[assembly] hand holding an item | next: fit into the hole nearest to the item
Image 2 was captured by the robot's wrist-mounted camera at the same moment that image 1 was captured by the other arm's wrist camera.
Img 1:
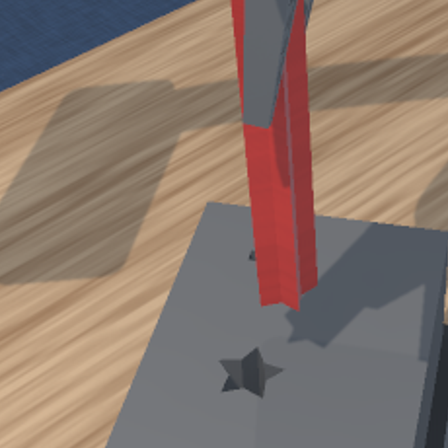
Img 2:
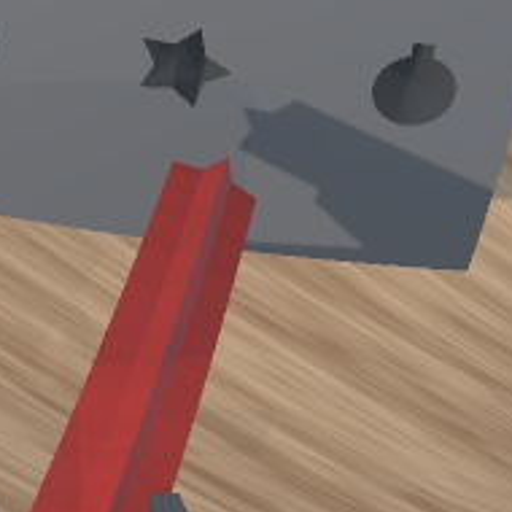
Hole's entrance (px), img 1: (248, 373)
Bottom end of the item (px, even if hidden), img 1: (285, 291)
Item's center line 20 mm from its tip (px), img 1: (280, 218)
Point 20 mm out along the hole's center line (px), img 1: (244, 298)
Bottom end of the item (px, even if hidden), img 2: (210, 186)
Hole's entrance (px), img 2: (182, 67)
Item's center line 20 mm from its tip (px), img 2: (174, 294)
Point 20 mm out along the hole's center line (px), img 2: (162, 156)
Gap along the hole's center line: 17.1 mm
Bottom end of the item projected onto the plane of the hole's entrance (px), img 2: (222, 108)
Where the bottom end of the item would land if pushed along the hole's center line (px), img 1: (287, 354)

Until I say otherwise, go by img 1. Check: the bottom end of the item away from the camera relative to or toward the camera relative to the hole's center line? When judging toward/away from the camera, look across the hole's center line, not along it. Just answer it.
Away

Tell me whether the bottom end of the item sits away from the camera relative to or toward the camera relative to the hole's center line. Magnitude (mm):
4.4 mm away

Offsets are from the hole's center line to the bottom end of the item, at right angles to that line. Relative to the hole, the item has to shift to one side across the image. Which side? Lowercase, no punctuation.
left

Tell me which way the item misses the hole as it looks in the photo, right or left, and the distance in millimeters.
Right, 7.7 millimeters

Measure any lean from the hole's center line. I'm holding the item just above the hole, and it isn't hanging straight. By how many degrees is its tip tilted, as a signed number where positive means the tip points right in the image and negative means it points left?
2°

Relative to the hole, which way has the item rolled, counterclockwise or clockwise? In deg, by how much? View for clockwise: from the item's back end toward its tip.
0 degrees

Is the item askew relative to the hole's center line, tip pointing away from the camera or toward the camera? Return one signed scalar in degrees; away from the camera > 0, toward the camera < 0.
5

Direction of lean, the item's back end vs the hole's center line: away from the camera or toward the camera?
Toward

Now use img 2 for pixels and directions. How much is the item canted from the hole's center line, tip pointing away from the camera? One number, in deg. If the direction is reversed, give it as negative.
0

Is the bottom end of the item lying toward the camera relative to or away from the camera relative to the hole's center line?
Away

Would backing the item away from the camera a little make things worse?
Yes
